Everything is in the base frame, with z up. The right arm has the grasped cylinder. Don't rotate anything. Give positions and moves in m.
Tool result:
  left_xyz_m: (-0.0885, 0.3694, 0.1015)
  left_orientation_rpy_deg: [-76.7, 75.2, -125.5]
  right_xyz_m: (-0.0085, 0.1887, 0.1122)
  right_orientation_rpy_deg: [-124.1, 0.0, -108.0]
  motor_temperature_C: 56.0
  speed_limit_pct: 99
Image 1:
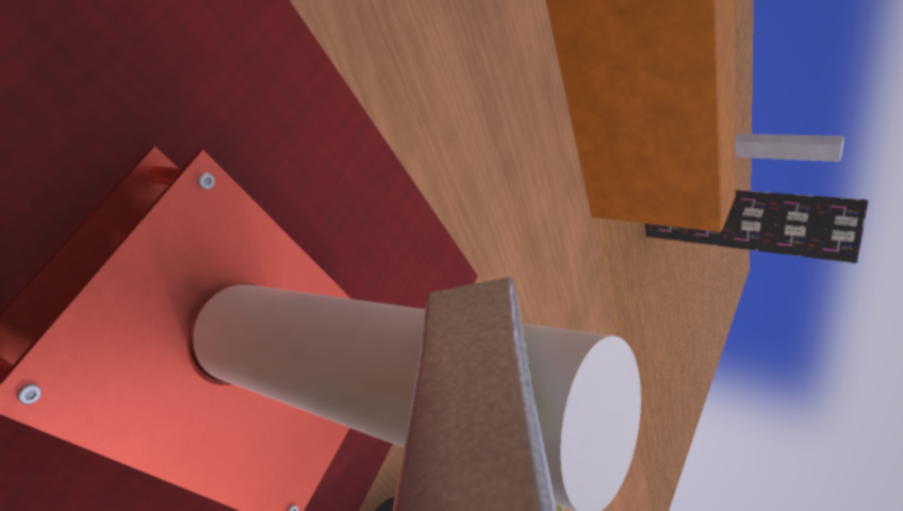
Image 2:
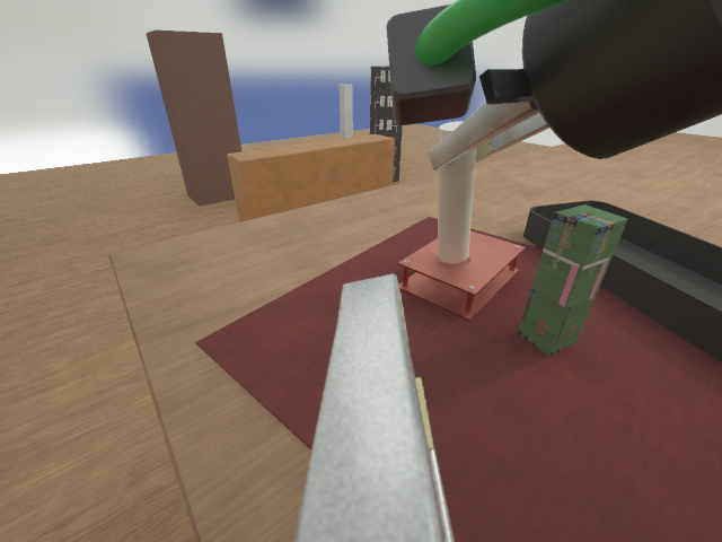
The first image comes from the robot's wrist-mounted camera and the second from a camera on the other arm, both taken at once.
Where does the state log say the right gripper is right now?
(-0.0085, 0.1887, 0.1122)
